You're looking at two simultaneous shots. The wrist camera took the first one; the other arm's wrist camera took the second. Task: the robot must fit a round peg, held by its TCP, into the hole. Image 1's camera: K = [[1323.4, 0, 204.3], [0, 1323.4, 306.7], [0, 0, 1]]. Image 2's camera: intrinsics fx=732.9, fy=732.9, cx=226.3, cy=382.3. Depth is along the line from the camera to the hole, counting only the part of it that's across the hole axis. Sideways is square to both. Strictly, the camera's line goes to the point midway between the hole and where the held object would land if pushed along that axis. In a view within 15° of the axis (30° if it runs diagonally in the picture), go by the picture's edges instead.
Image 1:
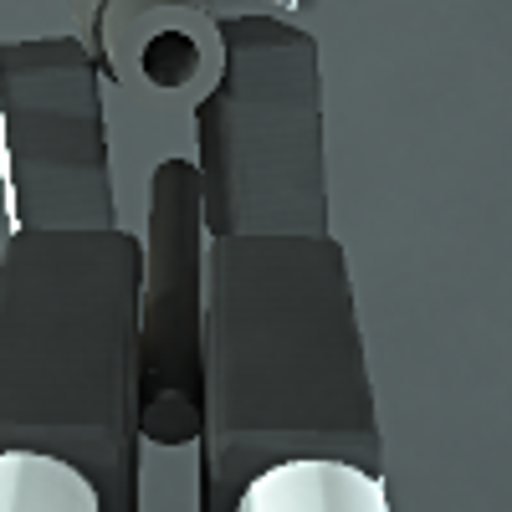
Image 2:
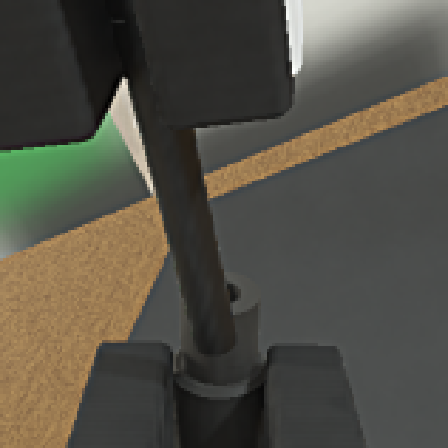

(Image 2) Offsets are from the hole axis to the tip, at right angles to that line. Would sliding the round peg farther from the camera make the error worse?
No
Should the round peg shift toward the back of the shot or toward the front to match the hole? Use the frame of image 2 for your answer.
Toward the back
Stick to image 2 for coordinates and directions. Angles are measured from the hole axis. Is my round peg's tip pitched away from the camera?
Yes.
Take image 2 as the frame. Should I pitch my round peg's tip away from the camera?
No.
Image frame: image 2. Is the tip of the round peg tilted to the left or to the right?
The tip is tilted to the right.
